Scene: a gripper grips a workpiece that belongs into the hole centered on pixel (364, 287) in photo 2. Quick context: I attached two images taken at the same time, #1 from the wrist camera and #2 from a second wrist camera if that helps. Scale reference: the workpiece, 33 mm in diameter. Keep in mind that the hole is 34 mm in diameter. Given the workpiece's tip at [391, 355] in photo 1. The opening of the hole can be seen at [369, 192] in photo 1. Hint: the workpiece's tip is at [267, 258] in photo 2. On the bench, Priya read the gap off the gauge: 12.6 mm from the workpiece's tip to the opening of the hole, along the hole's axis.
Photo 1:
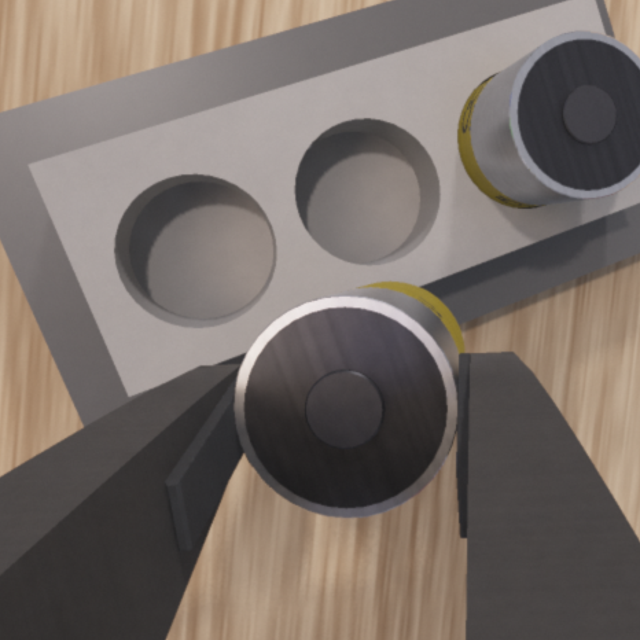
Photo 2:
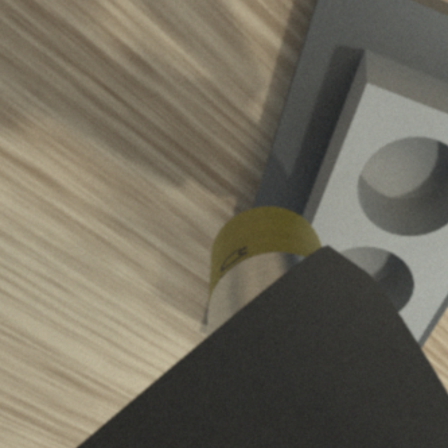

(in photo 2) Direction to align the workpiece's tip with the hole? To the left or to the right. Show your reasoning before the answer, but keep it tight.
Leading end at [267, 258], hole at [364, 287]
Gap along the axis ≈ 12.6 mm
Pushed straight in, it lands at [272, 234]
Its miss has a component of 95.4 px to the left
Scale that way ≈ 3.05 px/mm
Offset = 95.4 / 3.05 = 31.3 mm
So: Right
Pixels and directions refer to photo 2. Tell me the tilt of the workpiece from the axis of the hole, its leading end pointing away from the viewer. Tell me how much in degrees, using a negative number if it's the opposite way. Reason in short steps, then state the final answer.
If it were straight, the workpiece would be seen about 37° from end-on
It's seen about 25° from end-on
Its rear end leans 37 - 25 = 12° toward the viewer, so its leading end points away from the viewer
So: 12
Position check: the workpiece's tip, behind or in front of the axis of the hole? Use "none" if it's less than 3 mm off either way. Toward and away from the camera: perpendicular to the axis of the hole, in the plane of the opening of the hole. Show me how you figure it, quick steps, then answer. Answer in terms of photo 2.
Leading end at [267, 258], hole at [364, 287]
Gap along the axis ≈ 12.6 mm
Pushed straight in, it lands at [272, 234]
Its miss has a component of 46.1 px toward the viewer
Scale that way ≈ 2.43 px/mm
Offset = 46.1 / 2.43 = 19.0 mm
So: In front
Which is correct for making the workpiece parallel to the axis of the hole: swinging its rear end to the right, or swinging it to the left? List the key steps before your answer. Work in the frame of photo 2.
Leading end at [267, 258]
10 mm back along its center line: [270, 272]
If it were straight, that would be at [264, 279]
The difference has a component of 6.1 px to the right
At about 3.55 px/mm, that's 6.1 / 3.55 = 1.7 mm
Its rear end leans asin(1.7 / 10) = 10° that way, so its leading end points to the left
So: Left
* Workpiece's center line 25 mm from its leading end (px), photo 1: [376, 372]
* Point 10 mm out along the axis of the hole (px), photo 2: [365, 306]
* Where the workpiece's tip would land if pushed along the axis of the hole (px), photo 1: [381, 348]
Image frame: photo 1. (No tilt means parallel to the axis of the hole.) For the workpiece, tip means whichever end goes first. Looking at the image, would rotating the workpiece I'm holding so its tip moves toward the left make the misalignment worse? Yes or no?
No
